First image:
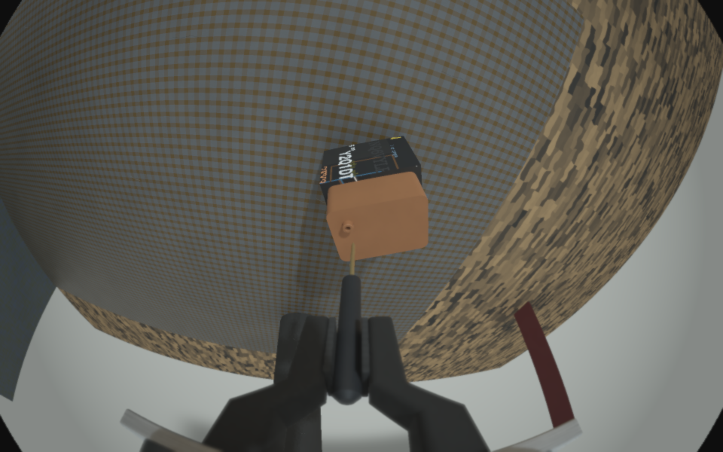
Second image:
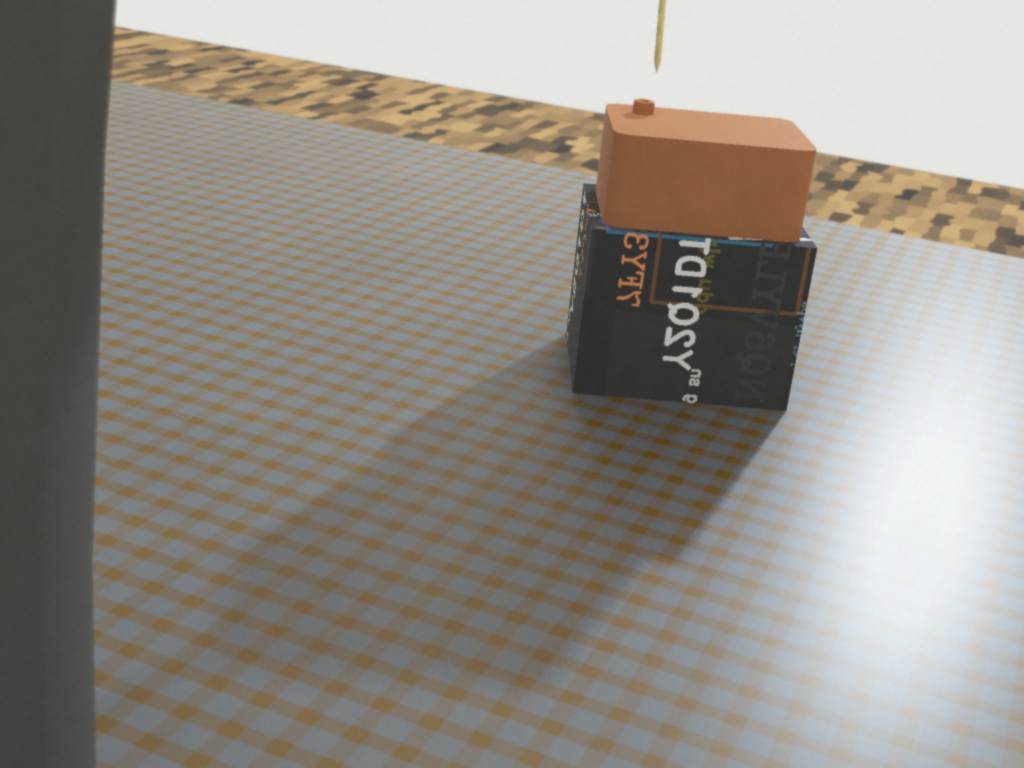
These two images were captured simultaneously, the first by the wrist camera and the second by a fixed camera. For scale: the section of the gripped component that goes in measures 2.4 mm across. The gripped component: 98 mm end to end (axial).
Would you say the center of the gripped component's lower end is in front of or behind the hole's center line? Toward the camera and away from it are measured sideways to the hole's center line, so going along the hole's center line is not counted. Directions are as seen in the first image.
behind
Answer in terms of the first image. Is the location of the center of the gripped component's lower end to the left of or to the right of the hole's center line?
right
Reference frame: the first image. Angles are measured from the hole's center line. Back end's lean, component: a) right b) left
b
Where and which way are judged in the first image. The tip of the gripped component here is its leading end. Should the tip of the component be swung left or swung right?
It should be swung left.
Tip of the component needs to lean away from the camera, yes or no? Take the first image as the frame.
No
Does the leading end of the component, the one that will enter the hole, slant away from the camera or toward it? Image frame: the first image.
away
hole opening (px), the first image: x=347, y=228
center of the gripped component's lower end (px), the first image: x=353, y=242
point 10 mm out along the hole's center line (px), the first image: x=348, y=240
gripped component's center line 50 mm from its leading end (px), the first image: x=350, y=298
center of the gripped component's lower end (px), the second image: x=656, y=72
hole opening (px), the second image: x=644, y=100
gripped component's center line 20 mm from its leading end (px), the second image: x=661, y=9
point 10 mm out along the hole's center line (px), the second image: x=648, y=69
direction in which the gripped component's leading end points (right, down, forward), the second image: [-0.07, 0.99, 0.12]
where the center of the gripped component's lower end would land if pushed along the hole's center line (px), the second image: x=652, y=102
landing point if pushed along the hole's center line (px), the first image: x=352, y=231
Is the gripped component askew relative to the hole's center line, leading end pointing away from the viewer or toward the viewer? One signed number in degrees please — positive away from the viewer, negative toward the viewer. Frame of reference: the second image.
-16
